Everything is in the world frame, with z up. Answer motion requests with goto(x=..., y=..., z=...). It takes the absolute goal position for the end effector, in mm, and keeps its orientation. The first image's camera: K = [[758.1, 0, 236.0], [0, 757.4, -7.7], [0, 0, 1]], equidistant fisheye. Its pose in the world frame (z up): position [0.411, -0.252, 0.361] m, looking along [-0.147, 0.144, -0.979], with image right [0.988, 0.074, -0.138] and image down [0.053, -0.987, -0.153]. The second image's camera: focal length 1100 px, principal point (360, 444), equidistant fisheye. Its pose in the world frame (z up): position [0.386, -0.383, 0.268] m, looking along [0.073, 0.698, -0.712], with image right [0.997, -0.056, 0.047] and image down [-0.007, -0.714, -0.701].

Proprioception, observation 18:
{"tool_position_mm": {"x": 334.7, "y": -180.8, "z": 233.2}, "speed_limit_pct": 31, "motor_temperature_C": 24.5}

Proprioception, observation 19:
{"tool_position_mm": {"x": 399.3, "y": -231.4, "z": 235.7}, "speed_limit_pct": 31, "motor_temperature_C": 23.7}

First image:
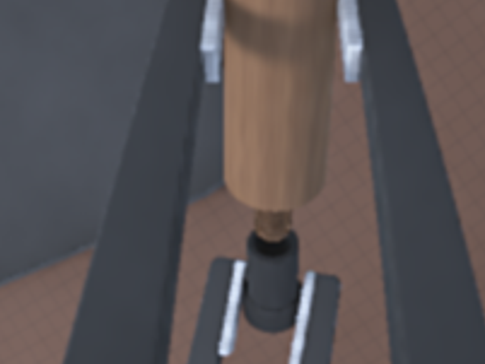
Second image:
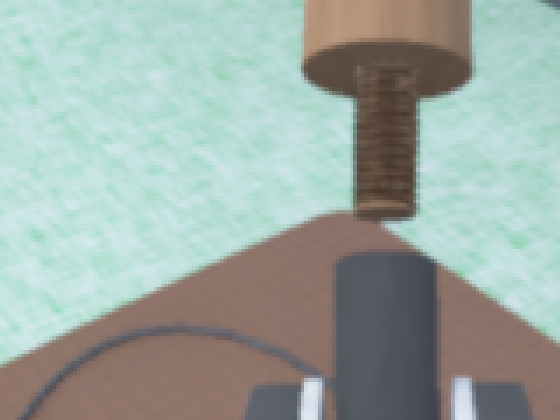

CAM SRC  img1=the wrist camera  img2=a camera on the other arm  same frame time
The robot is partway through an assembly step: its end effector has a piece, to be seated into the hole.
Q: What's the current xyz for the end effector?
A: {"x": 399.3, "y": -231.4, "z": 235.7}
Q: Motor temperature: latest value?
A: 23.7 C
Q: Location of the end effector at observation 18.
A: {"x": 334.7, "y": -180.8, "z": 233.2}
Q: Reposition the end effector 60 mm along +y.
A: goto(x=399.3, y=-171.4, z=235.7)
